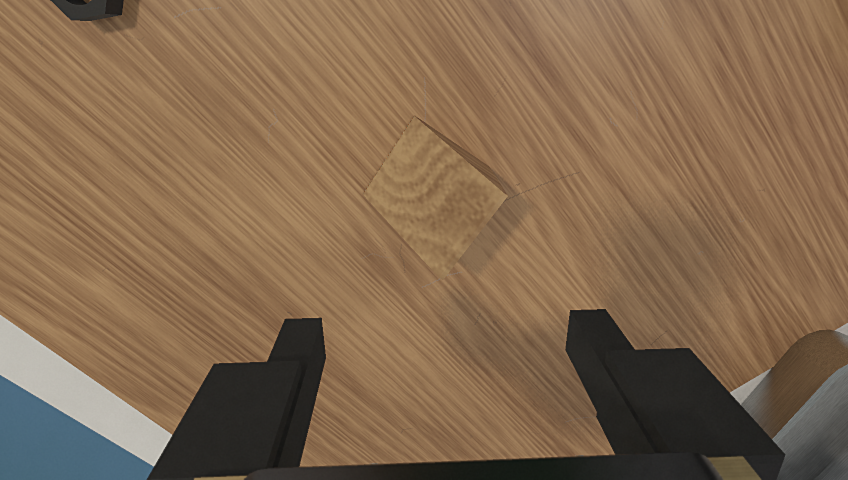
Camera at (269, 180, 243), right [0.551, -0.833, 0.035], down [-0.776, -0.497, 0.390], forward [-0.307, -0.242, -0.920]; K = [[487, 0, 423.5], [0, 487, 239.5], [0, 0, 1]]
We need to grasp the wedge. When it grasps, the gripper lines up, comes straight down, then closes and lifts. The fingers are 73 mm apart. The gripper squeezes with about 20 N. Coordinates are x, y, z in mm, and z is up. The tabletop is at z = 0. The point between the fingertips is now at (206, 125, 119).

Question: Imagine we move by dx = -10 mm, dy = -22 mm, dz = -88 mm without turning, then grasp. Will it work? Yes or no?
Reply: No
